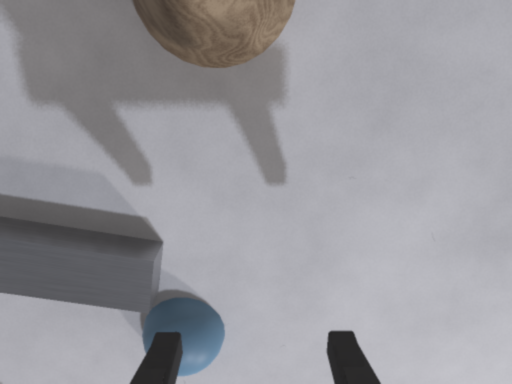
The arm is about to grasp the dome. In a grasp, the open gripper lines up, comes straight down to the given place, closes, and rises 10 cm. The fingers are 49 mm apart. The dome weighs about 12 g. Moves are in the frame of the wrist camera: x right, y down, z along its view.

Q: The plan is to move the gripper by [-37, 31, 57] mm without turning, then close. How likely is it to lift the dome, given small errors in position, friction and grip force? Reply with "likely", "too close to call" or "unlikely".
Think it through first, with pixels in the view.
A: Open fingertips: [131, 356] and [229, 355]
Their height above the table: 13 mm
Way in: clear.
The fingers overlap it by 9 mm from their tips.
They meet a corner or a slope.
That's too steep for friction to hold.
Answer: unlikely
